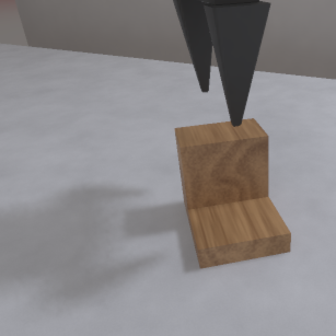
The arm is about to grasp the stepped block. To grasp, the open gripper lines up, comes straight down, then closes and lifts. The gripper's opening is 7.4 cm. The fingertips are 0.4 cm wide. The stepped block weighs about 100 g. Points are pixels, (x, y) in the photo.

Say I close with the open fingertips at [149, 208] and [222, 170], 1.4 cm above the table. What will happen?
It slips out as the fingers close.
